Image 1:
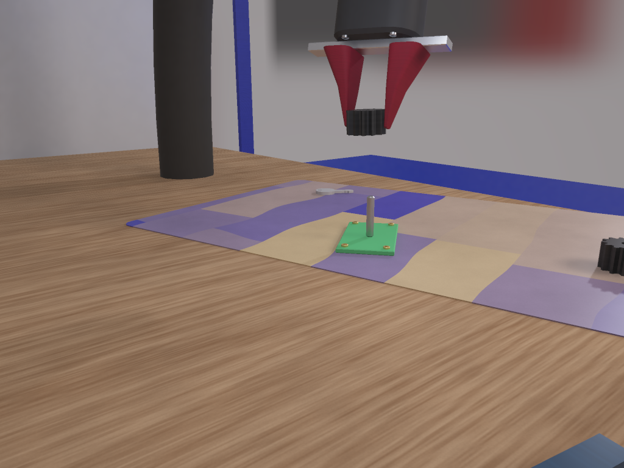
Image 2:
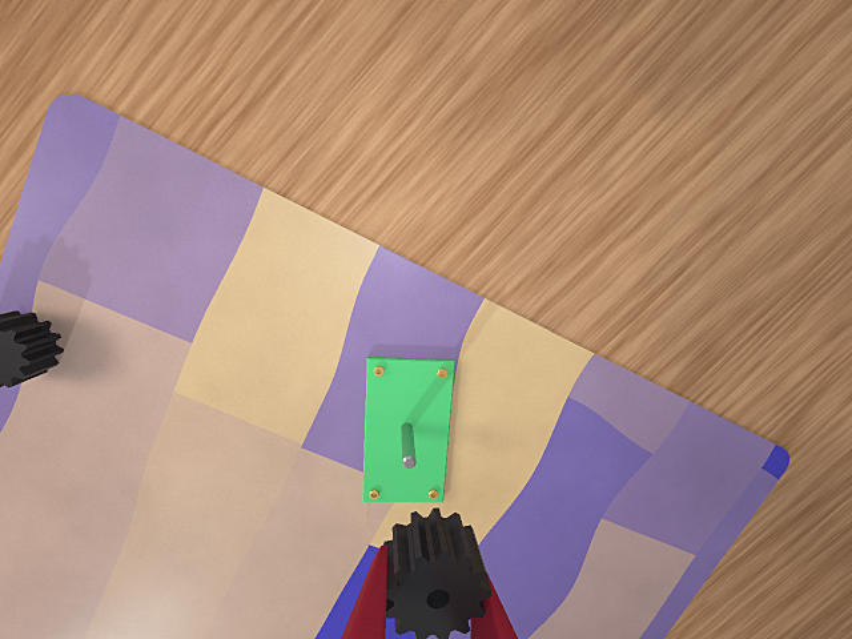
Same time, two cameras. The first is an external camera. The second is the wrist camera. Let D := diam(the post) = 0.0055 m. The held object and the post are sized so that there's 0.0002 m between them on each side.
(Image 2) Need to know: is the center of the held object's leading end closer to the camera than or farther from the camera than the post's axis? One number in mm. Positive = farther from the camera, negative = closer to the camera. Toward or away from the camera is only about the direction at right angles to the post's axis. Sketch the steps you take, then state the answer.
Image 2: leading end at x=430, y=549, post at x=409, y=463
Image 1: leading end at x=366, y=134, post at x=370, y=196
Let g be the gap along the axis, d the offset away from image 2's camera, and s the offset to the right in image 2
s ≈ 4.0 mm
In image 2 it looks 24.0 mm out along the axis: 0.53 g + 0.85 d - 0.02 s = 24.0
In image 1 it looks 42.9 mm out along the axis: 0.98 g + 0.2 d - 0.01 s = 42.9
Solving: g = 43.6 mm, d = 1.2 mm
=> 1.2
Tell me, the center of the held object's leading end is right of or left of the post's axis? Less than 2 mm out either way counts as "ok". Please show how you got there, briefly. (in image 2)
Leading end at x=430, y=549, post at x=409, y=463
Gap along the axis ≈ 43.6 mm
Pushed straight on, it lands at x=419, y=464
Its miss has a component of 10.3 px right
Scale that way ≈ 2.56 px/mm
Offset = 10.3 / 2.56 = 4.0 mm
=> right
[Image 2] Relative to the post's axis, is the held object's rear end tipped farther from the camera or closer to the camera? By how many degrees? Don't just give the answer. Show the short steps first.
Leading end at x=430, y=549
10 mm back along its center line: x=434, y=578
If it were straight, that would be at x=433, y=578
The difference has a component of 0.3 px closer to the camera
At about 3.13 px/mm, that's 0.3 / 3.13 = 0.1 mm
Its rear end leans asin(0.1 / 10) = 1° that way, so its leading end points farther from the camera
=> 1° closer
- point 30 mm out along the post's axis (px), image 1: x=371, y=153
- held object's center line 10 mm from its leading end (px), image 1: x=366, y=119
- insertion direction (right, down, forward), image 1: [0.01, 0.96, 0.27]
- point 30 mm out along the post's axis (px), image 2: x=413, y=515
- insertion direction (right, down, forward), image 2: [-0.09, -0.23, 0.97]
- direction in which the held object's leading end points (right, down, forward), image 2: [-0.12, -0.22, 0.97]
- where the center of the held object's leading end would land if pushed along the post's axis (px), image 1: x=365, y=195
